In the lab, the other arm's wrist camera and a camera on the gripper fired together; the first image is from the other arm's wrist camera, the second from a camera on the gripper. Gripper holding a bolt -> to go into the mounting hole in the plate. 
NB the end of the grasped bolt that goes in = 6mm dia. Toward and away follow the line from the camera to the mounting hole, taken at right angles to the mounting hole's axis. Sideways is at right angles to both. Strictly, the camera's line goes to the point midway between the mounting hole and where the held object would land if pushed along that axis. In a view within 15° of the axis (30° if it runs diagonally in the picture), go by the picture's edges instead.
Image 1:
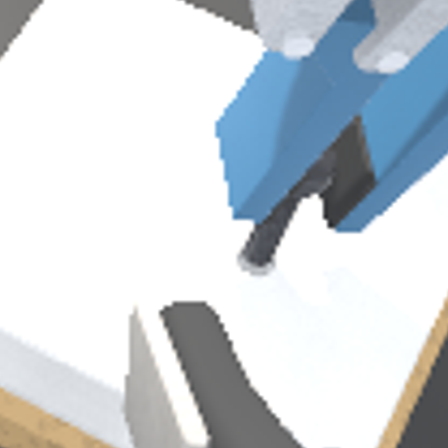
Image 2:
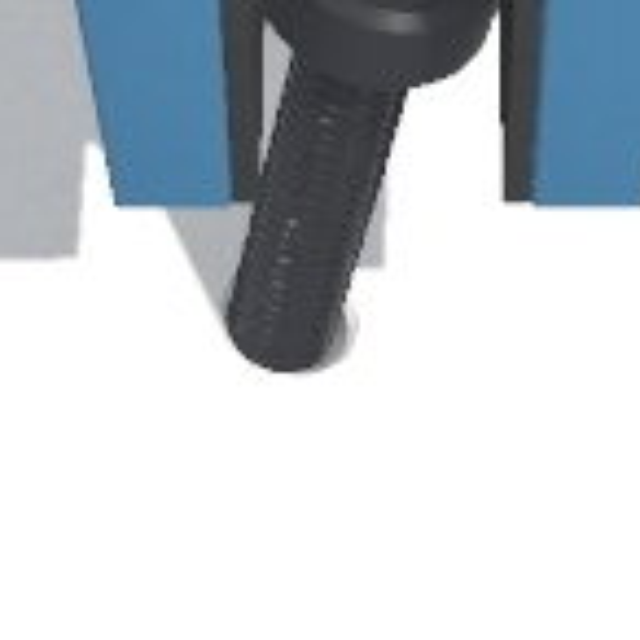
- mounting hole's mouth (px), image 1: (254, 259)
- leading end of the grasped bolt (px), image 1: (257, 254)
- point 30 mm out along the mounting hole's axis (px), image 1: (302, 160)
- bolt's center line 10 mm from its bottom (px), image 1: (272, 222)
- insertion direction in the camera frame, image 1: [-0.07, 0.52, 0.85]
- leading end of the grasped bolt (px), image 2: (279, 330)
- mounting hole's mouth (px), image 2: (290, 315)
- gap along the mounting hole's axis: 0.2 mm
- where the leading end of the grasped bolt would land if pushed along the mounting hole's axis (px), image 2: (278, 331)
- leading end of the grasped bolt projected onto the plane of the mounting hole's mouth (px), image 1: (257, 254)

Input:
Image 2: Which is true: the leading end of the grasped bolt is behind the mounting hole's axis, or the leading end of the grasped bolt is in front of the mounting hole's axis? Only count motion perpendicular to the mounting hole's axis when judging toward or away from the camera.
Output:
in front

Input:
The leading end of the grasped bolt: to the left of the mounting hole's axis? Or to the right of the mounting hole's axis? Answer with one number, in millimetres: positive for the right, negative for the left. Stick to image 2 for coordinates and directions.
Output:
-0.4

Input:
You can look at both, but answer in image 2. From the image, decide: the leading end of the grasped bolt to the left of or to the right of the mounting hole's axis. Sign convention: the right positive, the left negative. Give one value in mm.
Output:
-0.4
